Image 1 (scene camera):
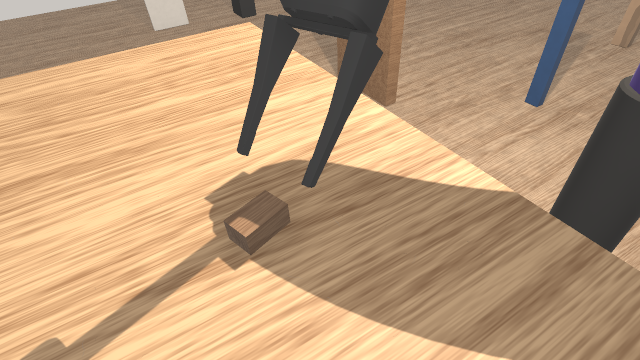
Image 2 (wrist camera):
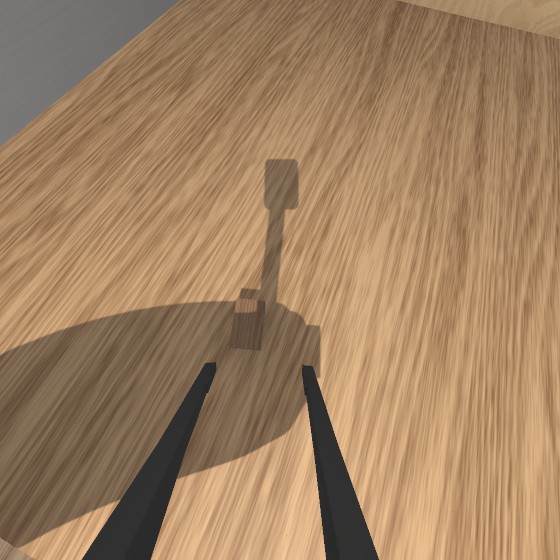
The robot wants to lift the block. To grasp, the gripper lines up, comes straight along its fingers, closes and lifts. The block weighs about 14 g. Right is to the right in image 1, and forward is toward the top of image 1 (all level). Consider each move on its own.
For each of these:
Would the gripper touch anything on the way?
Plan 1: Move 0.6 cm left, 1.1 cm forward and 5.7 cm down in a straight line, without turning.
Yes
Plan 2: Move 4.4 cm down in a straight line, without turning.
Yes
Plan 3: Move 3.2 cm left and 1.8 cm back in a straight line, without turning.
No
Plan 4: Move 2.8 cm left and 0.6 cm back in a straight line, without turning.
No
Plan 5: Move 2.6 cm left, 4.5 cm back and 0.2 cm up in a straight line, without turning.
No
